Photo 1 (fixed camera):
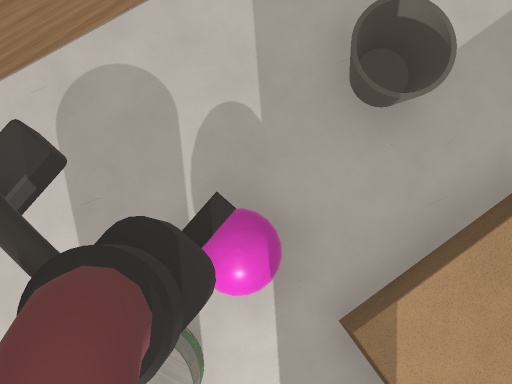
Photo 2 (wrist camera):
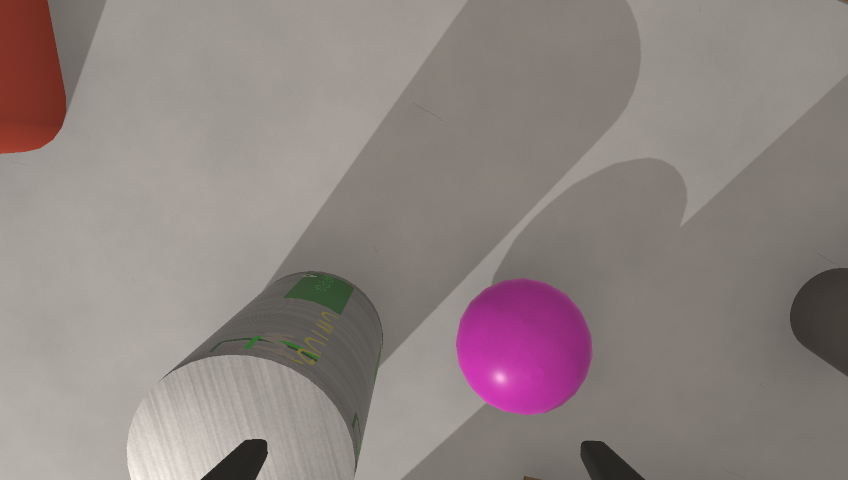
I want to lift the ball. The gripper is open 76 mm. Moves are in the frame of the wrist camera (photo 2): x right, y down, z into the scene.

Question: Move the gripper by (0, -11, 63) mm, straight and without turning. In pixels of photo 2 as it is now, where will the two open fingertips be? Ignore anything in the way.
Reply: (321, 346) and (527, 347)

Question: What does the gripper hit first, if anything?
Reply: The can

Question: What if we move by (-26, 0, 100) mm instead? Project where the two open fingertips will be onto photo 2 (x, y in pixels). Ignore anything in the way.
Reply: (278, 354) and (450, 355)
